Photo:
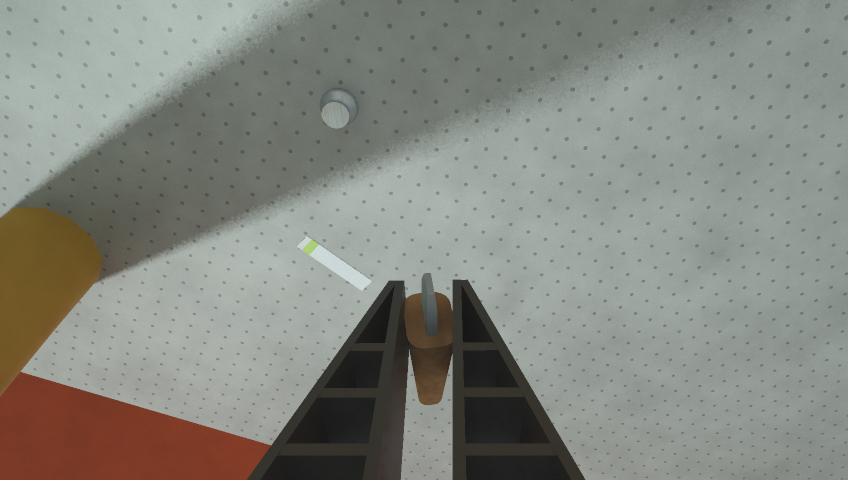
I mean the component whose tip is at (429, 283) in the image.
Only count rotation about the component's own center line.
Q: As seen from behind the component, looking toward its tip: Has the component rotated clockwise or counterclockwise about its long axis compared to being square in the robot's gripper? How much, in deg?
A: clockwise, 9.0°
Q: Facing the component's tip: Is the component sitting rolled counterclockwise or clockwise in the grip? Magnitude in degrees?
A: counterclockwise, 9.0°
